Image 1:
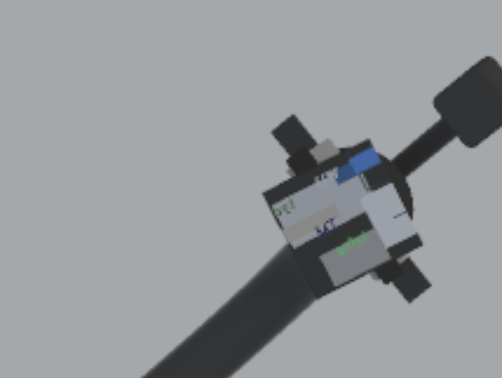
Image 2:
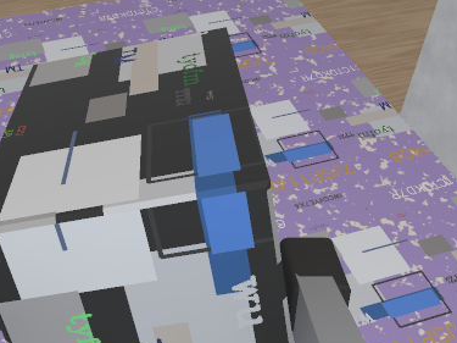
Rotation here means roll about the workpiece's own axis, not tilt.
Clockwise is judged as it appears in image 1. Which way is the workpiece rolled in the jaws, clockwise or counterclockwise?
Clockwise

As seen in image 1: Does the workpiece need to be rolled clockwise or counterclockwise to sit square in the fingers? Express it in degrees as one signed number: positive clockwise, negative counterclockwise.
-12
